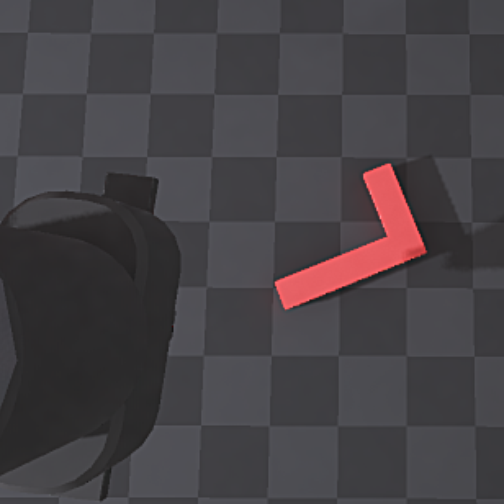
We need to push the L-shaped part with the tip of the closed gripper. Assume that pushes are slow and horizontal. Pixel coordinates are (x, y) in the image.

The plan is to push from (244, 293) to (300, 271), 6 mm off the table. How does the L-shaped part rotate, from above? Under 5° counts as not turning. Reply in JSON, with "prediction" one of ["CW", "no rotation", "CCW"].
{"prediction": "no rotation"}
